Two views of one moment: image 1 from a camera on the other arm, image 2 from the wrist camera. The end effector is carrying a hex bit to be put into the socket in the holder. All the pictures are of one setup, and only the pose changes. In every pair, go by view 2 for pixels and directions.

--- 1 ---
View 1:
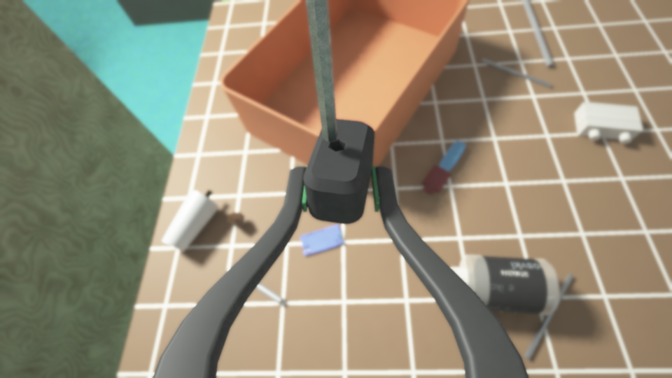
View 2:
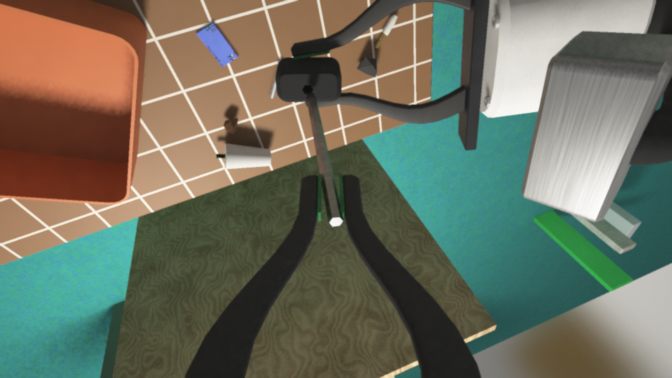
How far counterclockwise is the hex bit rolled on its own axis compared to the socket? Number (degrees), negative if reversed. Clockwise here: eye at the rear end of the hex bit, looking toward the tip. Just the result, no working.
1
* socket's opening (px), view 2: [307, 89]
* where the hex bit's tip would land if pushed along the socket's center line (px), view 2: [310, 92]
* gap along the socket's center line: 3.9 mm

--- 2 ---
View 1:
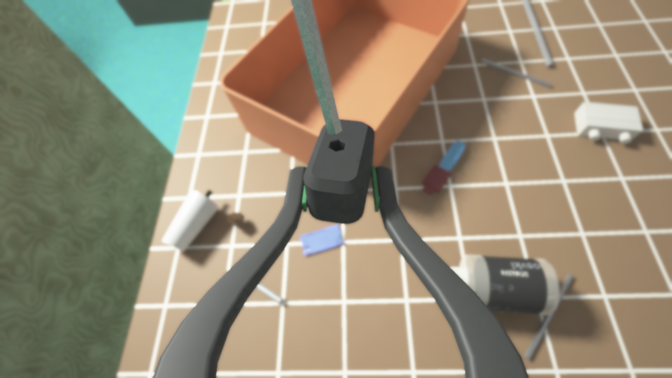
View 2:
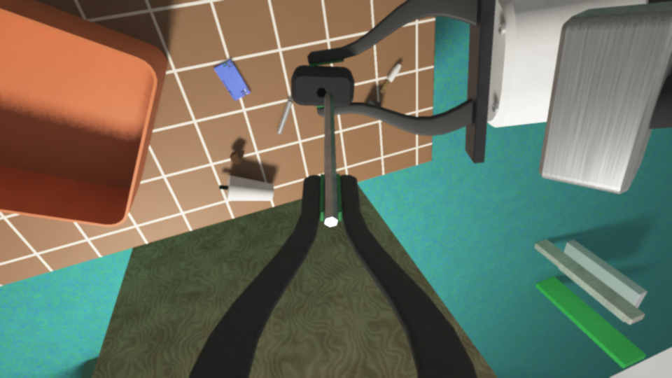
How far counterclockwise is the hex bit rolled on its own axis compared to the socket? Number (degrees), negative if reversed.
22
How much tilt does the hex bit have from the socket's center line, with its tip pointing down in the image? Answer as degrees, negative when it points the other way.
-10
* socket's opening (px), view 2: [321, 92]
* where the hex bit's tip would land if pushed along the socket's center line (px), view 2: [328, 92]
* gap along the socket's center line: 8.0 mm

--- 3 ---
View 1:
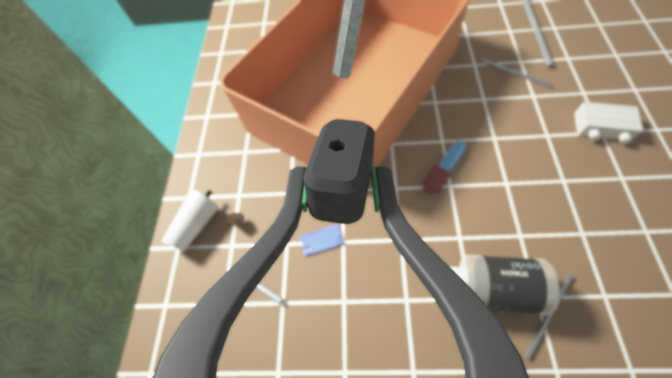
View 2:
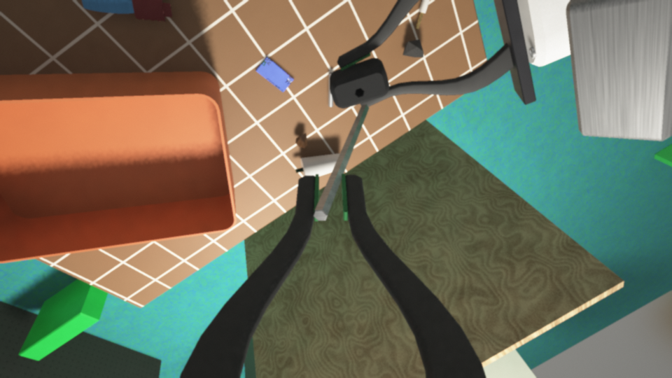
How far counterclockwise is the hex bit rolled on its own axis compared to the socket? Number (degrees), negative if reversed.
-5
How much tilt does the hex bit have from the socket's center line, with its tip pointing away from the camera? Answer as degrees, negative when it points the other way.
8
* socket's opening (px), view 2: [359, 92]
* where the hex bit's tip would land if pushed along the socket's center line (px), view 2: [360, 88]
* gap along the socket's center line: 23.2 mm

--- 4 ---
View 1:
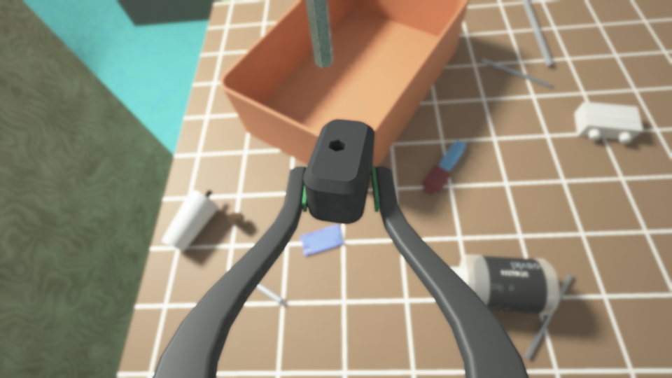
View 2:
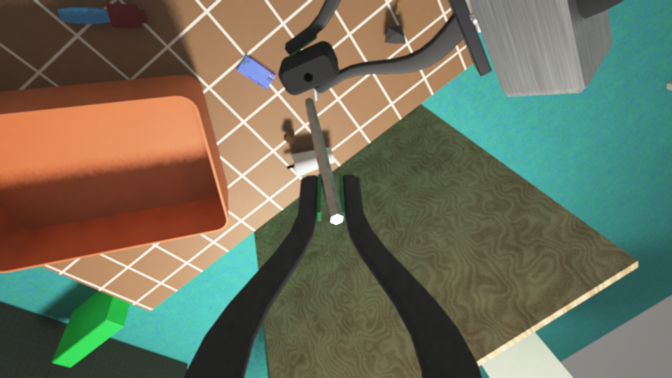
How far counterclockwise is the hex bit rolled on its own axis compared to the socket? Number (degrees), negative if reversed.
0
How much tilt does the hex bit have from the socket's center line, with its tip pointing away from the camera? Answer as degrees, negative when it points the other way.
3
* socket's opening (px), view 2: [308, 77]
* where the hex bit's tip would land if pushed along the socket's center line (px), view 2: [310, 80]
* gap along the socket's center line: 25.6 mm

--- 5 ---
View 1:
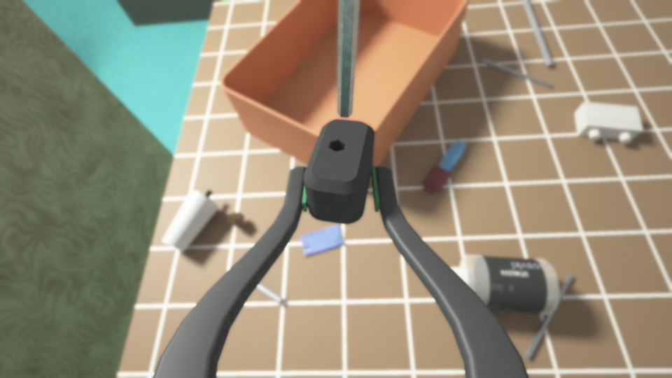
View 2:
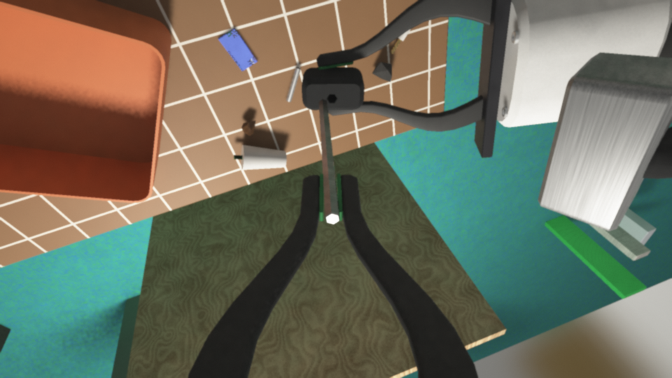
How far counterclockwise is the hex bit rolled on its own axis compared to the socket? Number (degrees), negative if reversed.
-21
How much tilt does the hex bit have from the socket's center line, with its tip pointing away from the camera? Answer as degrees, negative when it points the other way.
3
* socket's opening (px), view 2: [332, 98]
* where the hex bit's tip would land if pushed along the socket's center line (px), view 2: [323, 95]
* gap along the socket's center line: 8.1 mm

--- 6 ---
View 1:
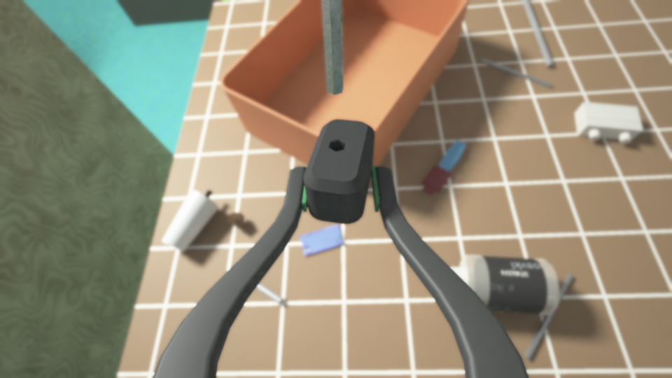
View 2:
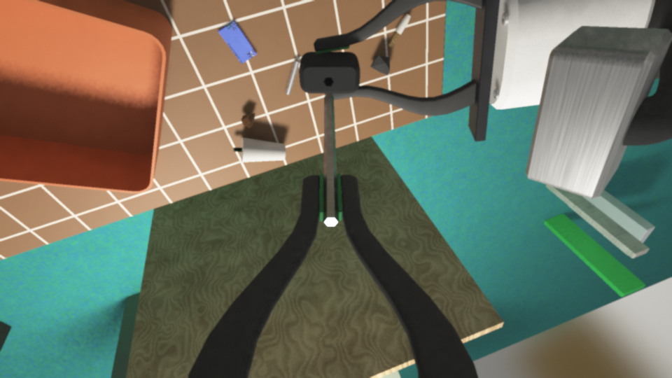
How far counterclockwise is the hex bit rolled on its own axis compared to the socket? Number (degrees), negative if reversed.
0
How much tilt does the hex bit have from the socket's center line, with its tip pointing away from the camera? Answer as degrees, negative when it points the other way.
0
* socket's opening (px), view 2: [328, 81]
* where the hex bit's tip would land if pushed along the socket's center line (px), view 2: [328, 81]
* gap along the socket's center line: 18.0 mm
